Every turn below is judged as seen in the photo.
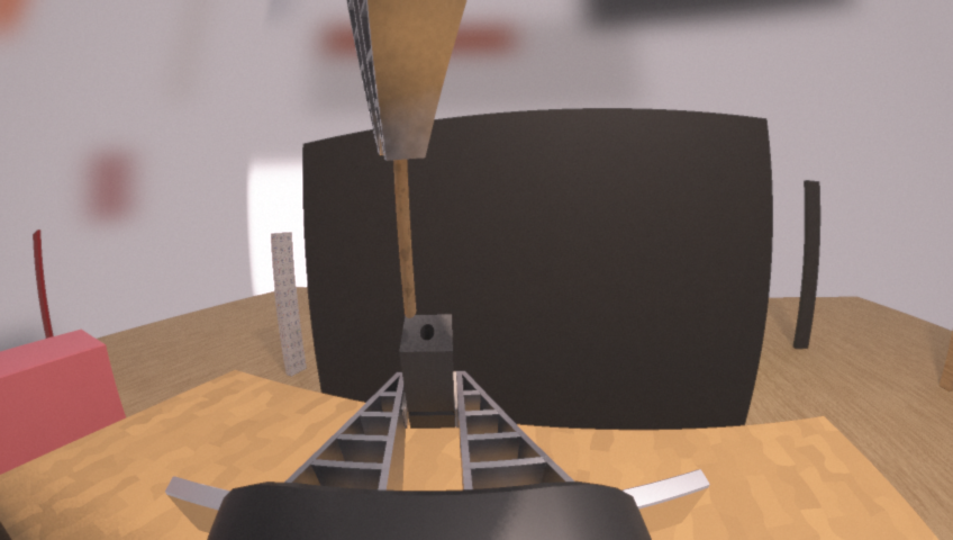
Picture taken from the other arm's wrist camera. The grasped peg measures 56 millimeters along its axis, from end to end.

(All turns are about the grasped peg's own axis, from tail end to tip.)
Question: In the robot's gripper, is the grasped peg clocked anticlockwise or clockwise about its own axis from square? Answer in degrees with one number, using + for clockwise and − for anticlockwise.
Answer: +17
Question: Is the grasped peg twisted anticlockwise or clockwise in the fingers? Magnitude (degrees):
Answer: Clockwise, 17°
